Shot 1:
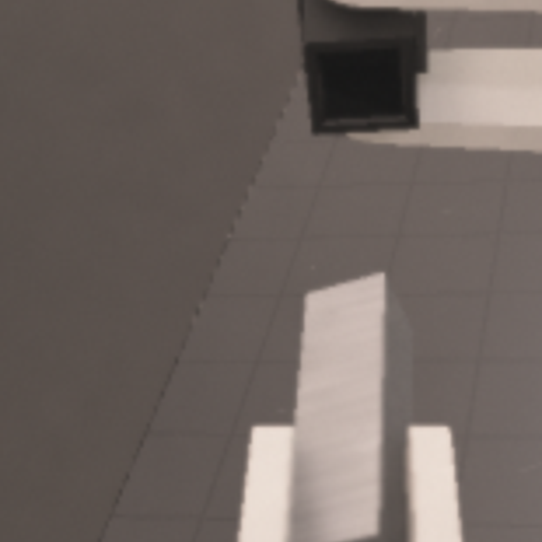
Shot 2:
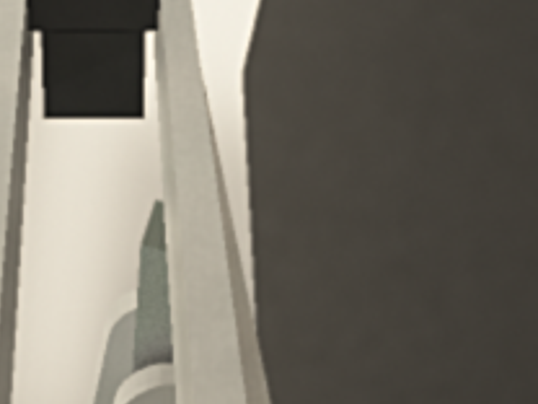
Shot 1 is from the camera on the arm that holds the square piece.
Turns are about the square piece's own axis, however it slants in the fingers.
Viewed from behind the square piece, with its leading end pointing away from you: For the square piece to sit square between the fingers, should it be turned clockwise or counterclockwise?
Clockwise
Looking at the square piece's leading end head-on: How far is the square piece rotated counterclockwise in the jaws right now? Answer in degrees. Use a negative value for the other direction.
-21
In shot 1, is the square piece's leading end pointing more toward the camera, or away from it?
Away
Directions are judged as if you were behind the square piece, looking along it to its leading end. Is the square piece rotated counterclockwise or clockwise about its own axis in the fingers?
Counterclockwise
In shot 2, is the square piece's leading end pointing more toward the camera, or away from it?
Toward
